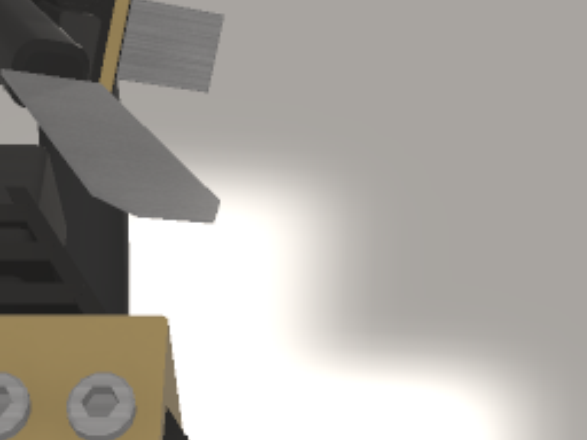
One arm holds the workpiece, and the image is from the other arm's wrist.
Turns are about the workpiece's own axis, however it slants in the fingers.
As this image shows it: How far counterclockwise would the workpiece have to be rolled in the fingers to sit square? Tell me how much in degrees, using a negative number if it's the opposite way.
0

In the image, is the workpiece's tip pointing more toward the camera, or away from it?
toward
